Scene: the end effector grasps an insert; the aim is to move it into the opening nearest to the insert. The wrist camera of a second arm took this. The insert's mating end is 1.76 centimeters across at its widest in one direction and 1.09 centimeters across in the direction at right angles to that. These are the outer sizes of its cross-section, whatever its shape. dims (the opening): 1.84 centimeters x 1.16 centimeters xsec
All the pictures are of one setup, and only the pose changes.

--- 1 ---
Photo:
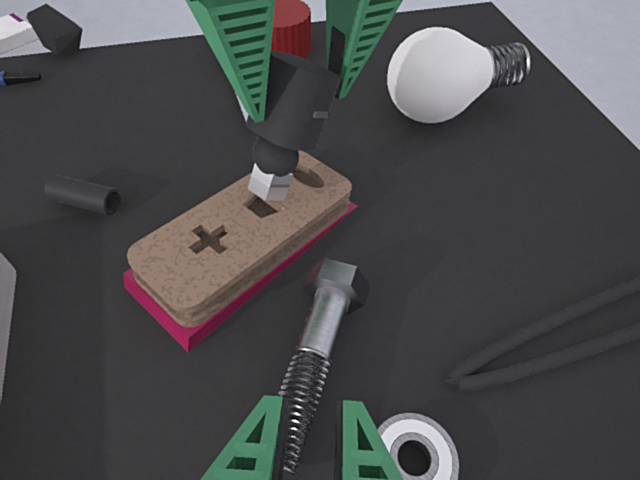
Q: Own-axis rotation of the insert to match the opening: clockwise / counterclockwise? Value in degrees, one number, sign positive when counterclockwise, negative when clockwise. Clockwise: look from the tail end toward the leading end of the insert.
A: -1
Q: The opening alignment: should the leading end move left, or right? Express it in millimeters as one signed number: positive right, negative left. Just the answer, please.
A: -1.4
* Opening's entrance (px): [261, 205]
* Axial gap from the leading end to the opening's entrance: 9.4 mm

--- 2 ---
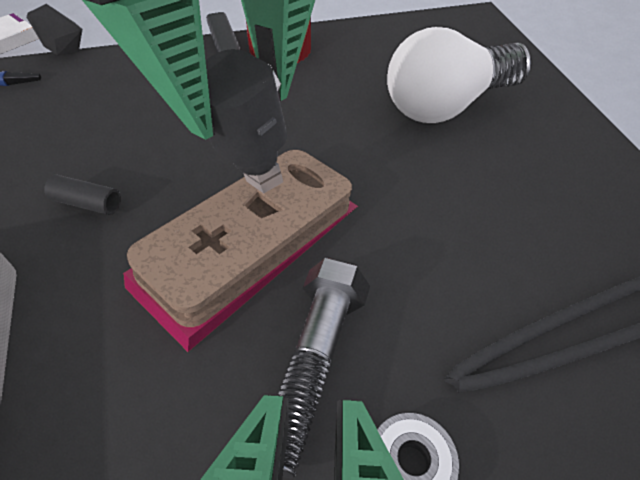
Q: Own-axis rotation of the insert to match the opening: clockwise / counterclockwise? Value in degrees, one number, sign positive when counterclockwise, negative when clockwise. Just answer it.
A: 0
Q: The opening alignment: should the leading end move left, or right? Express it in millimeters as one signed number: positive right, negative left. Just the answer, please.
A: -1.3
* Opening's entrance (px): [261, 205]
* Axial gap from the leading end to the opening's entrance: 11.4 mm

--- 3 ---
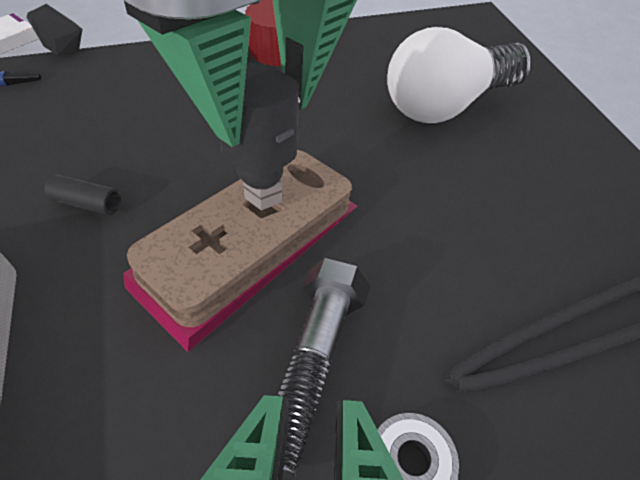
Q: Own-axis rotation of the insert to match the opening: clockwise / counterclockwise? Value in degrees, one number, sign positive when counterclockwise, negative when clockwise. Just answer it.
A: 0
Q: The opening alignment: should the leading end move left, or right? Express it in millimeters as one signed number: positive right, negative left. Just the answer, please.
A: 0.0
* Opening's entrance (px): [261, 205]
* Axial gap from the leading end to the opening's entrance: 4.0 mm

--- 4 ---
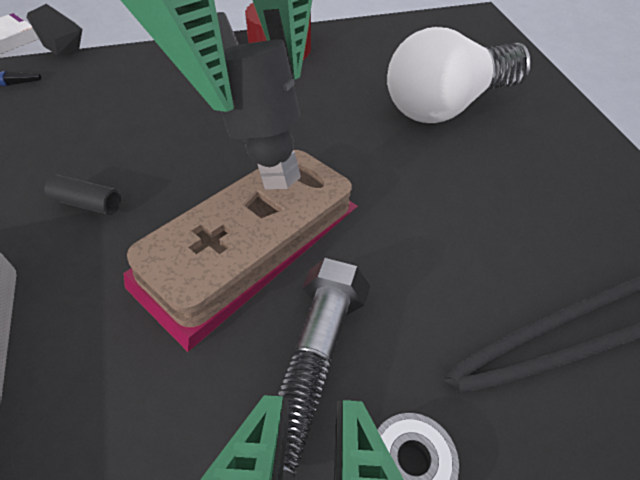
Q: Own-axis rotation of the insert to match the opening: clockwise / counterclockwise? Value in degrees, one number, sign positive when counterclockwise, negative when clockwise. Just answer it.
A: -26
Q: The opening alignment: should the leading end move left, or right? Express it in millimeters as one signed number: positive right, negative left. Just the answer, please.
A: -9.4
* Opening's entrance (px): [261, 205]
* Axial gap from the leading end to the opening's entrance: 12.4 mm

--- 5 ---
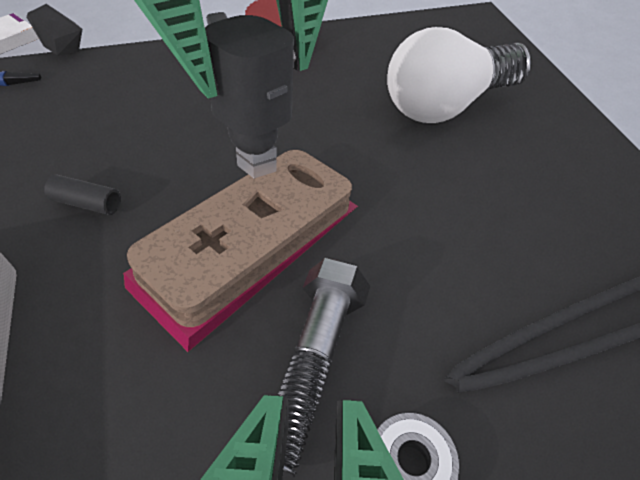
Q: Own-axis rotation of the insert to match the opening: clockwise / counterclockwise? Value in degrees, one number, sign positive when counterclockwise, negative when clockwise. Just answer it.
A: +3
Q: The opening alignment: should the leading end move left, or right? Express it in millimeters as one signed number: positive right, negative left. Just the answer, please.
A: +2.2
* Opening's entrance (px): [261, 205]
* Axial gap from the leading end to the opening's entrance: 23.0 mm
